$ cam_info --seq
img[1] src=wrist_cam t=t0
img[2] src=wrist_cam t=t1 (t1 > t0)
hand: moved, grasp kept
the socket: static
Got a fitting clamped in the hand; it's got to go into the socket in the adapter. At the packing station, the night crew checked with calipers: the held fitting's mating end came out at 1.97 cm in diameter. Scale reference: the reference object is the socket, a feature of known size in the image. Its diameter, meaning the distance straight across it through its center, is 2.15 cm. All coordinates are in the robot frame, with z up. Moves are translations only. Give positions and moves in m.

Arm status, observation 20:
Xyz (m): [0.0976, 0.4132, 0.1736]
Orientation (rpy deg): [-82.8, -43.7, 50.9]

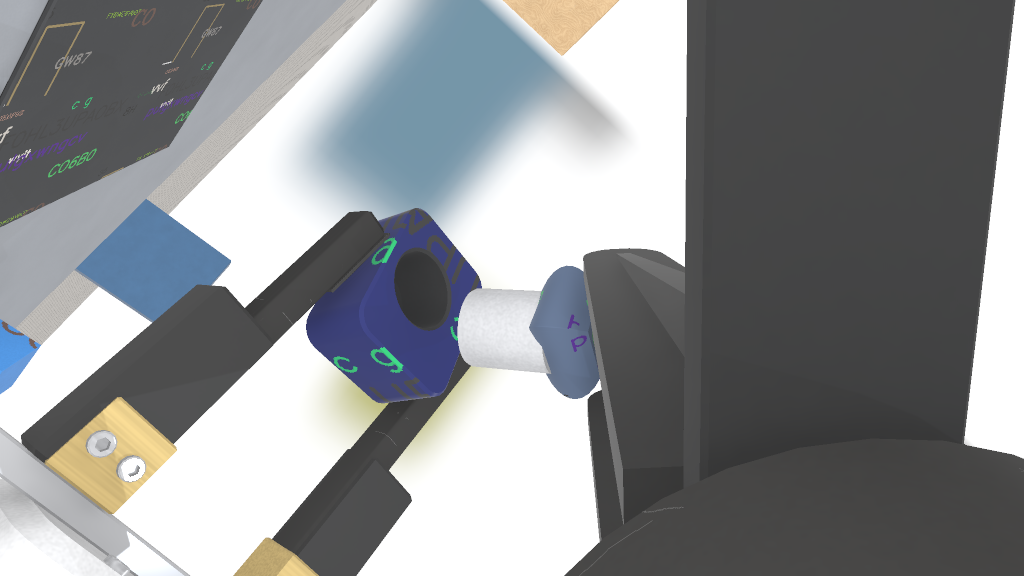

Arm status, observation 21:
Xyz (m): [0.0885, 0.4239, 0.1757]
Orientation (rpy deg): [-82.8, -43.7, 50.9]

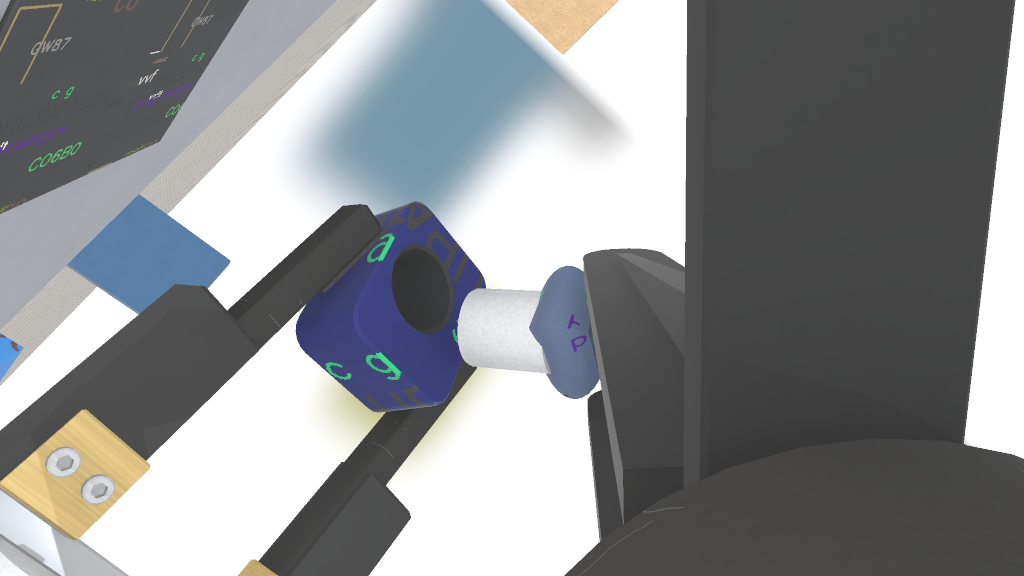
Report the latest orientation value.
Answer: [-82.8, -43.7, 50.9]
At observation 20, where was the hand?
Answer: [0.0976, 0.4132, 0.1736]
